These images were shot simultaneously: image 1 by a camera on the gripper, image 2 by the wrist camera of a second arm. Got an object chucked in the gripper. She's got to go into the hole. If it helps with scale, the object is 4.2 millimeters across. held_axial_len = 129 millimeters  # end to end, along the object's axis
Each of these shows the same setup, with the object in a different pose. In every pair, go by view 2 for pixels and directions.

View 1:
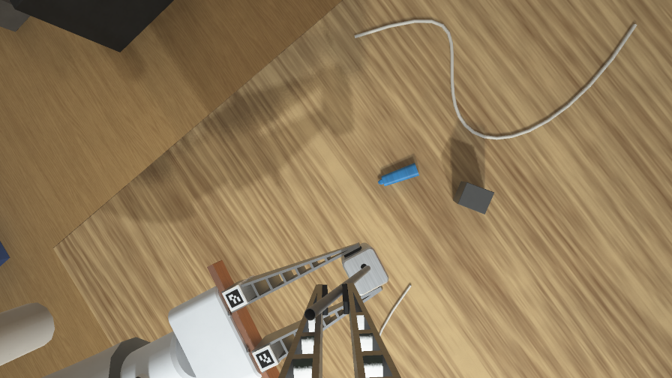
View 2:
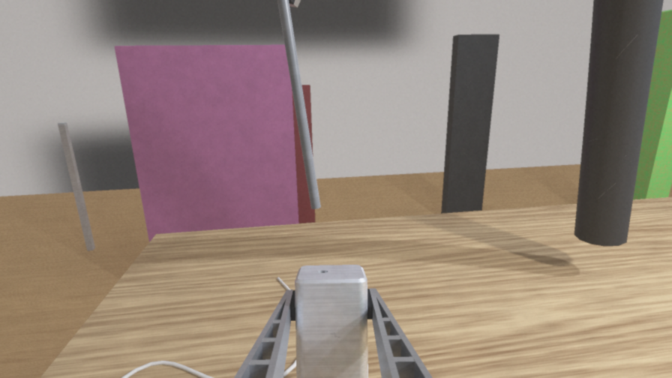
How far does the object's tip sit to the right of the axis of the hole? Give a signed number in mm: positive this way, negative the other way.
-2.5

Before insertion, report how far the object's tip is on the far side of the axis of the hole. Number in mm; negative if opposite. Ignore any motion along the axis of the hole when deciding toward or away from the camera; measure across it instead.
1.4
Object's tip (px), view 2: [316, 207]
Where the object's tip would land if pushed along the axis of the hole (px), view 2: [316, 270]
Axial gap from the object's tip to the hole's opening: 28.6 mm

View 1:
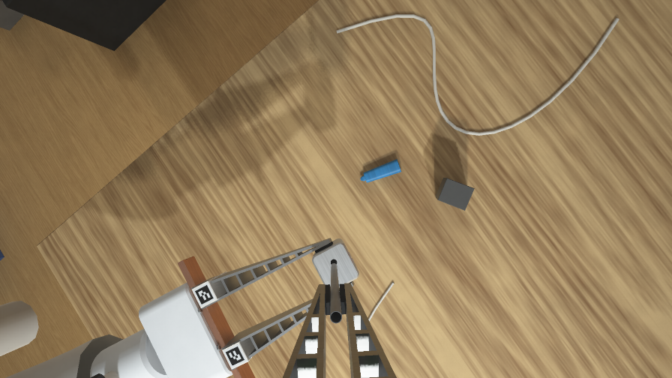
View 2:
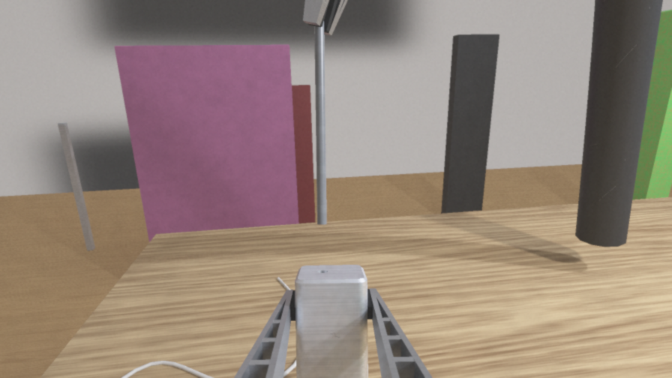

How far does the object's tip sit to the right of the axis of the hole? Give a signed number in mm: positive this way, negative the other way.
0.0

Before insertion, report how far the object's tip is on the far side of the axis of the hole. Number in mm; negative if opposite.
0.0
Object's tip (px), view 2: [322, 224]
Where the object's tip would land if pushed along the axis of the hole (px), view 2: [322, 271]
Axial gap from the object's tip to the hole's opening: 21.3 mm

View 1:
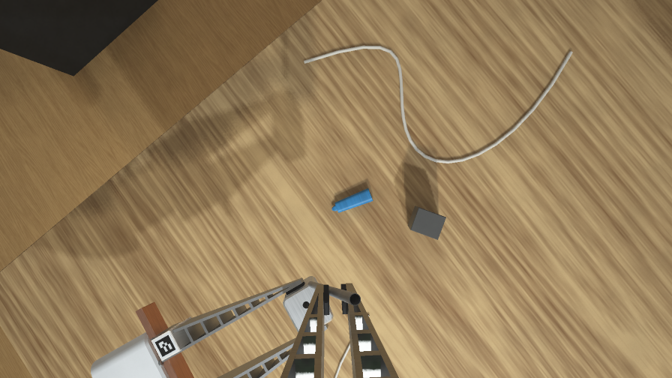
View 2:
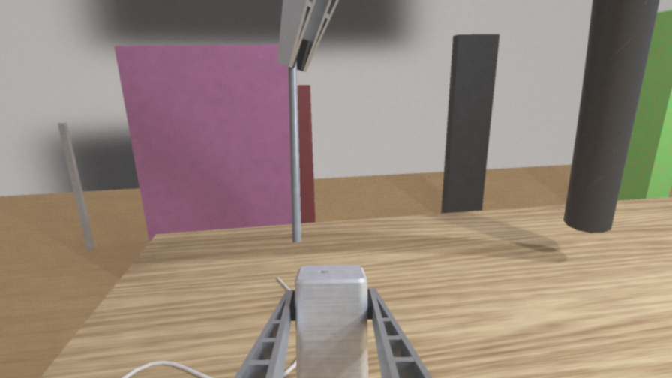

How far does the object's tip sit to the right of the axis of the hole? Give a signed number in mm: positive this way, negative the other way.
-11.6

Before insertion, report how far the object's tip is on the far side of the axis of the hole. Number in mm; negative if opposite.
11.2
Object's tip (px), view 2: [296, 241]
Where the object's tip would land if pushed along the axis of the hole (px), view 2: [297, 266]
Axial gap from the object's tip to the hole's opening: 11.7 mm

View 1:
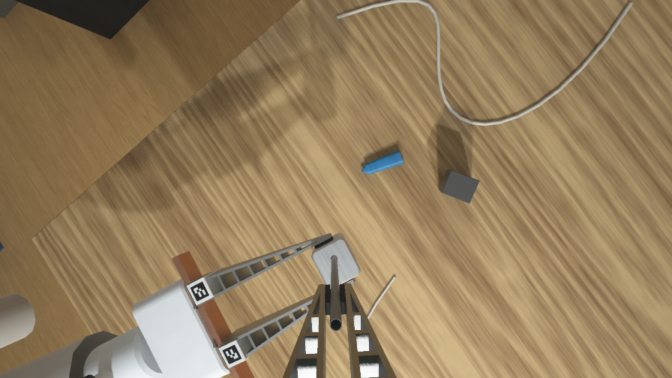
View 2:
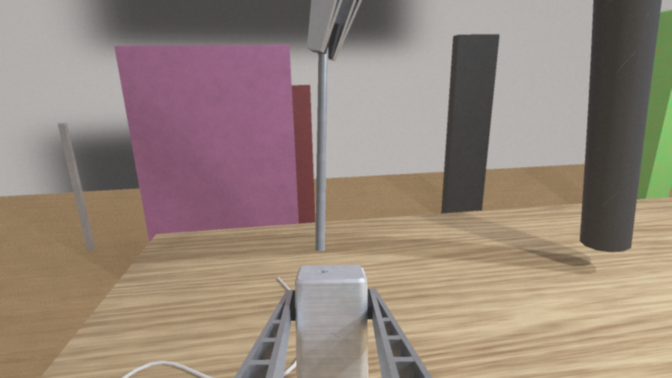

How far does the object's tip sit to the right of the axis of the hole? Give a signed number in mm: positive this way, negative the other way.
-1.1

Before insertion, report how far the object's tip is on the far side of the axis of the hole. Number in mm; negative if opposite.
0.7
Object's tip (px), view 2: [319, 250]
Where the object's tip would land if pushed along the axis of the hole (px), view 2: [320, 271]
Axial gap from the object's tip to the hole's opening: 9.6 mm

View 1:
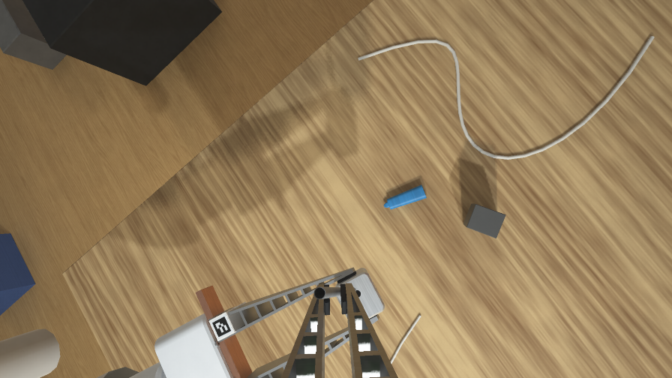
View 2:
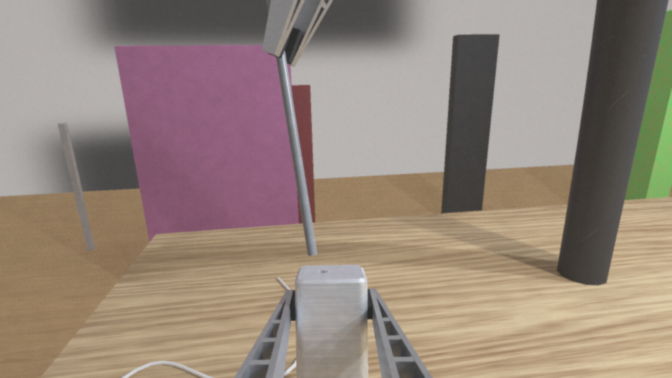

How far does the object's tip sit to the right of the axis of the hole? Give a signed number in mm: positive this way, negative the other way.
-4.4

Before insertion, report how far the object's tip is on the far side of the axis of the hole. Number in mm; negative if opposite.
-1.0
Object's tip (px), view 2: [312, 254]
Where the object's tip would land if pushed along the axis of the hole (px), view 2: [312, 272]
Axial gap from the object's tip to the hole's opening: 8.0 mm
